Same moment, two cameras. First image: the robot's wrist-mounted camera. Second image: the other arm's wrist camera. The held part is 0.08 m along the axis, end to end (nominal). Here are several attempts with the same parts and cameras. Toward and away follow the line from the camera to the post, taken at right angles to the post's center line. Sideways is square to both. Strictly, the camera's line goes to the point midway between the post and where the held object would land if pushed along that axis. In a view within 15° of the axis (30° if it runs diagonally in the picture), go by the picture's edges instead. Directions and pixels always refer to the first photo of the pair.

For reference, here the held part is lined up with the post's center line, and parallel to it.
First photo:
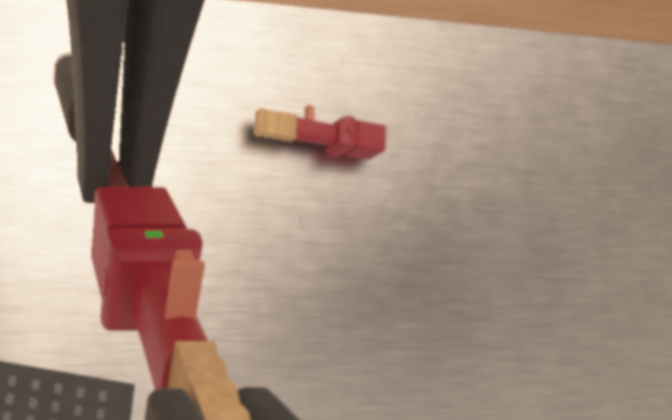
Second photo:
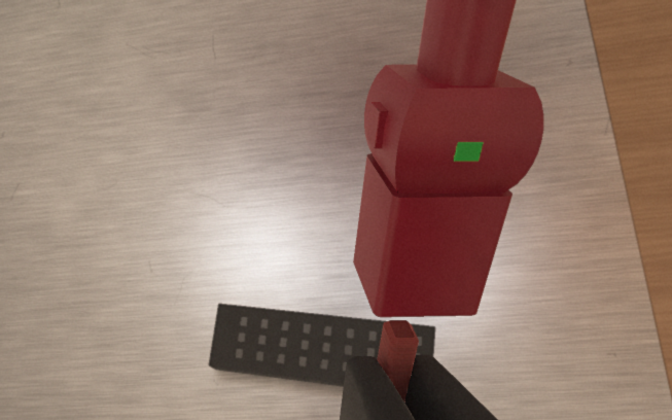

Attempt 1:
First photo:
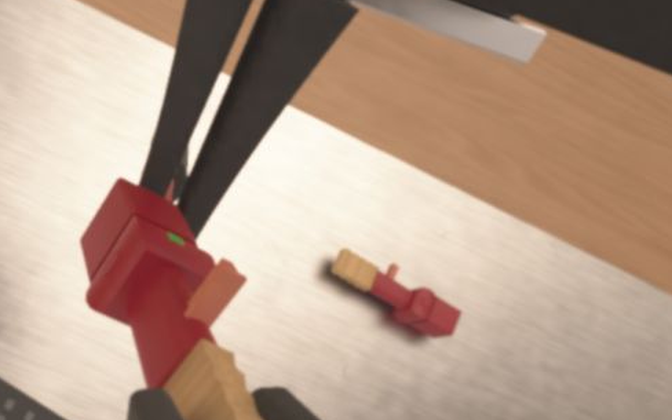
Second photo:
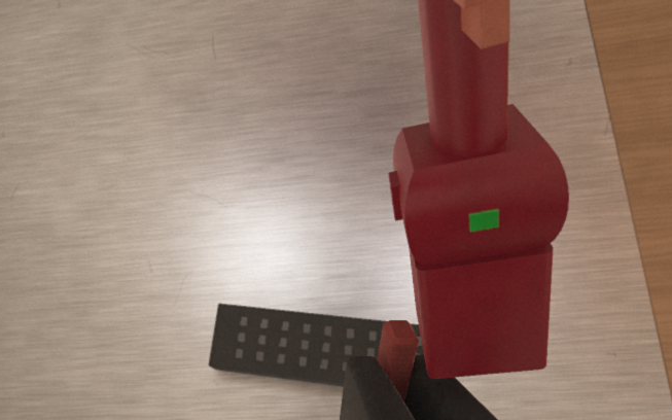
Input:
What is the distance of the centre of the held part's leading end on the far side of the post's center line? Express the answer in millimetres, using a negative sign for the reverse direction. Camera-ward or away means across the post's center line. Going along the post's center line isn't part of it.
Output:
-9
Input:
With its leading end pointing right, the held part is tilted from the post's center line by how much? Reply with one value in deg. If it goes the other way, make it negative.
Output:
-15
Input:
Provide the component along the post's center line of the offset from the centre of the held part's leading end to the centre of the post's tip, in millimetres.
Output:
4 mm

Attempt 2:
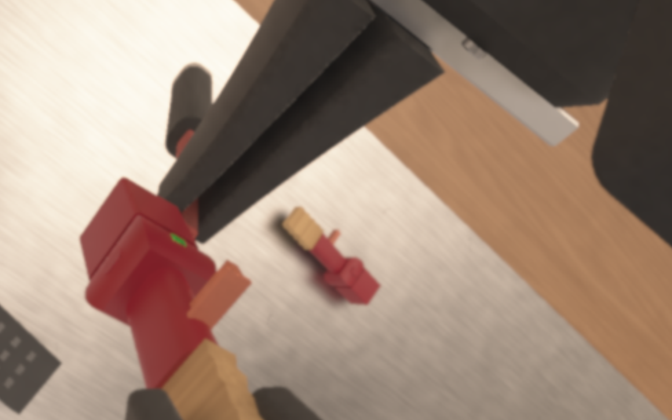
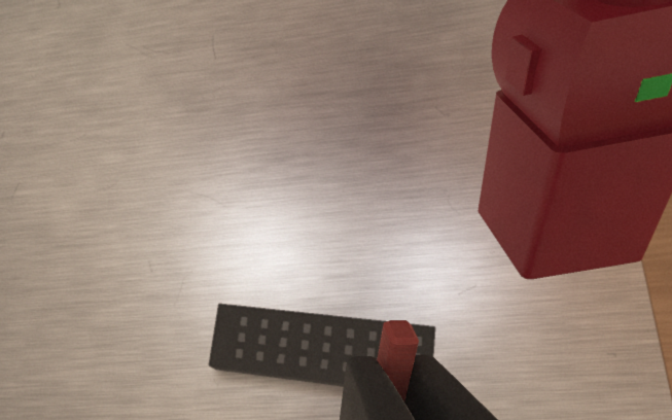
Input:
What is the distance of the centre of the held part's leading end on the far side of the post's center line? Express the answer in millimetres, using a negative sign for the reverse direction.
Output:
-12
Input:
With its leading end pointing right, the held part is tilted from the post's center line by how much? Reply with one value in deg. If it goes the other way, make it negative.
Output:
-14
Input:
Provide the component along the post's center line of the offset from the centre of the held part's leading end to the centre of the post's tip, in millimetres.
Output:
19 mm
